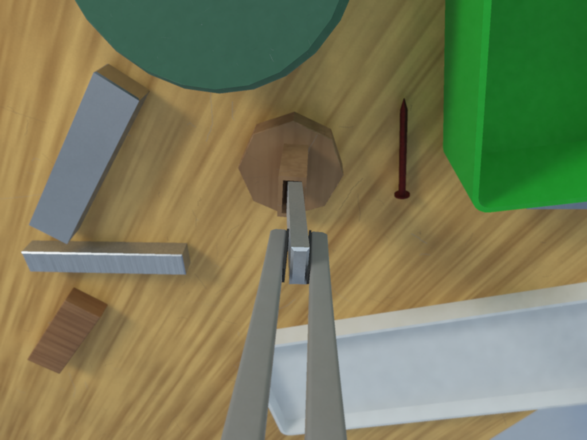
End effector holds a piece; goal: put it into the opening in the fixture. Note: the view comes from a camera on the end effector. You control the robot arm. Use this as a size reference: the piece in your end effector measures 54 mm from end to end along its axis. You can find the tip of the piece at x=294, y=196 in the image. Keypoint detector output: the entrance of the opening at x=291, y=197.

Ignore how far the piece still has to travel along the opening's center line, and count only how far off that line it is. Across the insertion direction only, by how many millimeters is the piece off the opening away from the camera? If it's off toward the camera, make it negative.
-3 mm

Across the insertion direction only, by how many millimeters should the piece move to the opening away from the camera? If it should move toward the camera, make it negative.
+3 mm

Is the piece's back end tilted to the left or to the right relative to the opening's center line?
right

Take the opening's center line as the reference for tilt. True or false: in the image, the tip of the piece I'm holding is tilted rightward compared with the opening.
False

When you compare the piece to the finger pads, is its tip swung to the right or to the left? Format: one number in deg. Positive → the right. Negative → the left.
-4

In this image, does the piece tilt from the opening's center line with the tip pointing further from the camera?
yes

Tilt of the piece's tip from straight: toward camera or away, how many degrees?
Away, 5°

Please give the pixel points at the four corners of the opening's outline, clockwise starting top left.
x=282, y=180, x=301, y=181, x=299, y=214, x=281, y=213

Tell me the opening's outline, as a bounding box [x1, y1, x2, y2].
[281, 180, 301, 214]

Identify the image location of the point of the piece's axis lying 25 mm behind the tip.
x=296, y=224

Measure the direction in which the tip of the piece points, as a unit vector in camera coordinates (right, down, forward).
[-0.03, -0.48, 0.88]

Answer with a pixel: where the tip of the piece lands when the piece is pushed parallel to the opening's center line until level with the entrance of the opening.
x=294, y=192

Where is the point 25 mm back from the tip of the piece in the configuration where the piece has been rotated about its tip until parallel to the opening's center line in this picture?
x=291, y=228

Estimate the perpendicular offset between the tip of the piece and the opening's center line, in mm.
3
